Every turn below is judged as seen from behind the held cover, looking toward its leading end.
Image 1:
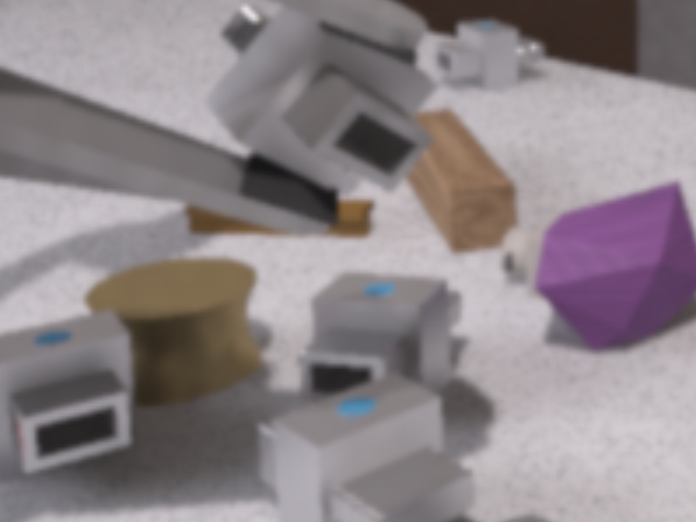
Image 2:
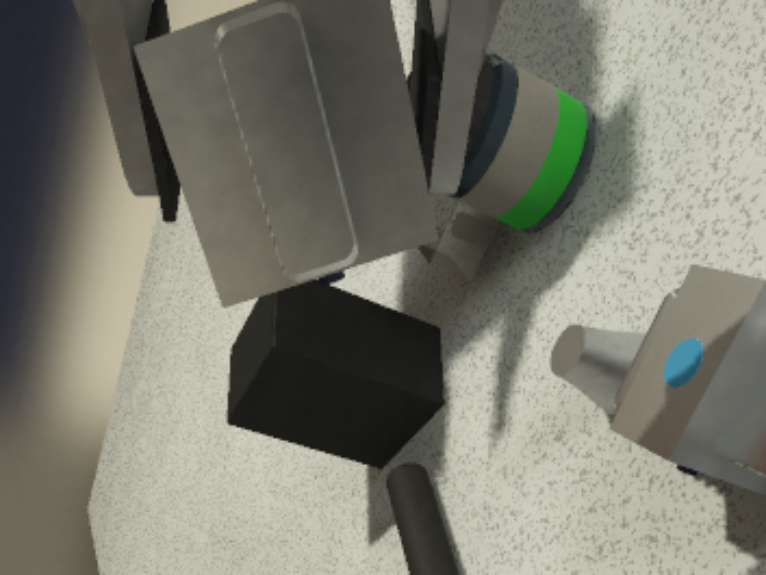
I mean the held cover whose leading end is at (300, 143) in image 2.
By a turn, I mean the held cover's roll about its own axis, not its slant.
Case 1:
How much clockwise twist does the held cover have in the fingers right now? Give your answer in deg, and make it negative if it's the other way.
-16.0
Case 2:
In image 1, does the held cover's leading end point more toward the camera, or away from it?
toward
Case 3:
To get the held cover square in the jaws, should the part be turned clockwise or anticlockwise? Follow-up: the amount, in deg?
16.0° clockwise
